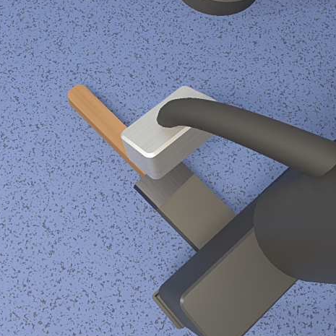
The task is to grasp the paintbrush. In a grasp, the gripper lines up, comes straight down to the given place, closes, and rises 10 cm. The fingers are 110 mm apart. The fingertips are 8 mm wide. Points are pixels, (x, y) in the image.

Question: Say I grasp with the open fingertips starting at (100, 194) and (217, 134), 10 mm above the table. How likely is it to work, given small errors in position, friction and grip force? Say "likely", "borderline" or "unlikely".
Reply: borderline
